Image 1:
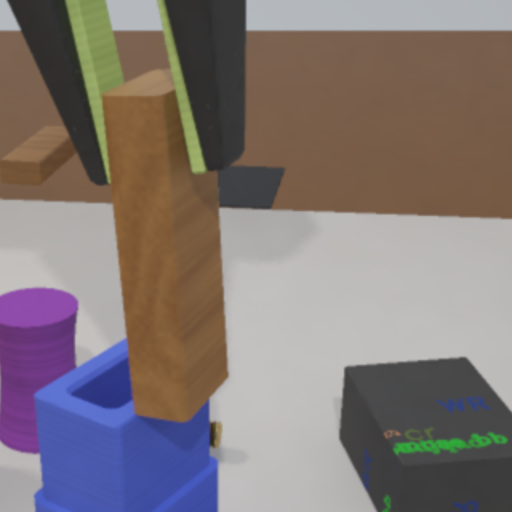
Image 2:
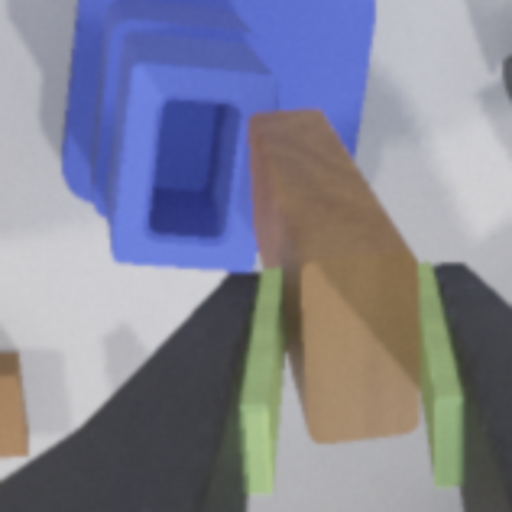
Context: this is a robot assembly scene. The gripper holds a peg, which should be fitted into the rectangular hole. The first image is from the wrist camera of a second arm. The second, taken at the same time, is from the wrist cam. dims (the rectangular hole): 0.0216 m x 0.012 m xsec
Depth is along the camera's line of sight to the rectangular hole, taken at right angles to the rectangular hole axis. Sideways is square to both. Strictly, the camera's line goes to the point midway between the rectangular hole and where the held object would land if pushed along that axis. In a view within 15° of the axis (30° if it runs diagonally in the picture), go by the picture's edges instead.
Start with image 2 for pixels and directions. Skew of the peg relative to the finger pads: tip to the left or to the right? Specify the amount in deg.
left, 9 degrees
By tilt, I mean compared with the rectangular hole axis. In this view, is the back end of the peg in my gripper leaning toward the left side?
Yes
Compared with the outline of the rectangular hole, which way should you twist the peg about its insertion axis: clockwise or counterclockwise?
Twist it clockwise.
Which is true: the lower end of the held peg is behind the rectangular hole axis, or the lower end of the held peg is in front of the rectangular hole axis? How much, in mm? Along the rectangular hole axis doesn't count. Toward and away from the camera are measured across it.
behind, 7 mm
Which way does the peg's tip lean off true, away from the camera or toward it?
Away
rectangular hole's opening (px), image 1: (123, 377)
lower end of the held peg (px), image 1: (182, 393)
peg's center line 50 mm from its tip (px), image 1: (162, 140)
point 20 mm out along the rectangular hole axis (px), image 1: (120, 288)
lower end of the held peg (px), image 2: (289, 177)
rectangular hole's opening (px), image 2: (195, 172)
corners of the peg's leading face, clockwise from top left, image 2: (246, 113), (325, 107), (330, 239), (254, 246)
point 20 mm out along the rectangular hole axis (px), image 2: (213, 217)
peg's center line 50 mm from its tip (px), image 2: (345, 311)
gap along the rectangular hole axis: 1 mm
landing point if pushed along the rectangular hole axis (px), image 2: (288, 176)
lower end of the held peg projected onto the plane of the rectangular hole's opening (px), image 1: (182, 396)
